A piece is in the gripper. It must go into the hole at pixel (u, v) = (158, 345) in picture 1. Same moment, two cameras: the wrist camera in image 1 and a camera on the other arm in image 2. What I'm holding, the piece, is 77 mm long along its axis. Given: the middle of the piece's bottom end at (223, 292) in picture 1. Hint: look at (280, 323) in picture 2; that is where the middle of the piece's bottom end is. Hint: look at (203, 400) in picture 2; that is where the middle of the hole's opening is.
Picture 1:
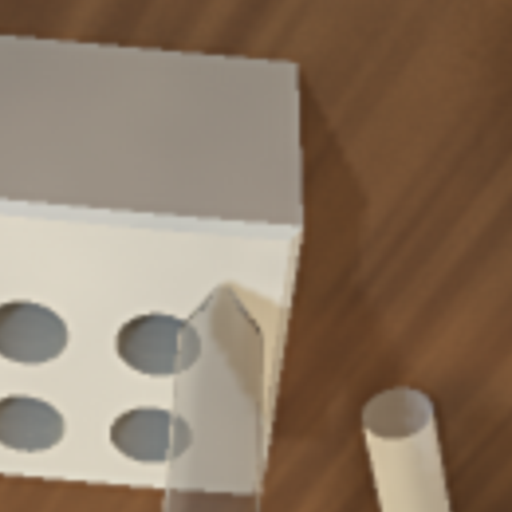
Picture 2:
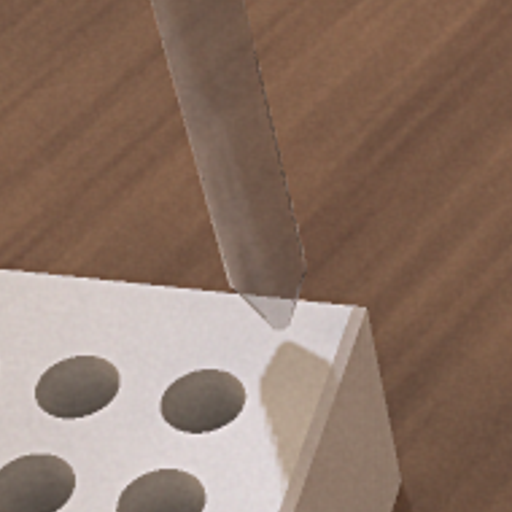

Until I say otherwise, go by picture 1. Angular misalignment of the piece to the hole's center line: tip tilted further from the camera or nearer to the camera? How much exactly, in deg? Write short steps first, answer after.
Tip at (223, 292)
30 mm back along its center line: (213, 477)
If it were straight, that would be at (218, 484)
The difference has a component of 6.6 px nearer to the camera
At about 6.45 px/mm, that's 6.6 / 6.45 = 1.0 mm
Its back end leans asin(1.0 / 30) = 2° that way, so its tip points further from the camera
=> further, 2 degrees
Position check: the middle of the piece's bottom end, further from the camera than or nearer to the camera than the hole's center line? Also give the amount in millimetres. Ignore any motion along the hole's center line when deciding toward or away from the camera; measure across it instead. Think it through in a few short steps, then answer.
Picture 1: tip at (223, 292), hole at (158, 345)
Picture 2: tip at (280, 323), hole at (203, 400)
Let g be the gap along the axis, d the offset away from picture 1's camera, and s the offset to the right in picture 1
s ≈ 7.4 mm
In picture 1 it looks -6.7 mm out along the axis: 0.69 g + 0.73 d - 0.02 s = -6.7
In picture 2 it looks 6.5 mm out along the axis: 0.69 g - 0.64 d - 0.34 s = 6.5
Solving: g = 2.5 mm, d = -11.4 mm
=> nearer, 11.4 mm
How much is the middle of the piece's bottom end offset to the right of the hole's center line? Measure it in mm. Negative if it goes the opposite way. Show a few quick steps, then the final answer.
Tip at (223, 292), hole at (158, 345)
Gap along the axis ≈ 2.5 mm
Pushed straight in, it lands at (223, 278)
Its miss has a component of 61.7 px to the right
Scale that way ≈ 8.35 px/mm
Offset = 61.7 / 8.35 = 7.4 mm
=> 7.4
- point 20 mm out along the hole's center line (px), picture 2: (166, 283)
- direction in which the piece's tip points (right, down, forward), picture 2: [0.05, 0.63, 0.78]
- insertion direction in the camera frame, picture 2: [0.04, 0.60, 0.80]
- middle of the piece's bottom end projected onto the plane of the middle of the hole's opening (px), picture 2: (284, 337)
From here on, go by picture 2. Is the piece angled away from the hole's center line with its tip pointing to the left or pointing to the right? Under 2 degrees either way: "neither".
neither
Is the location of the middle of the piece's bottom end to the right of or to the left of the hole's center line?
right
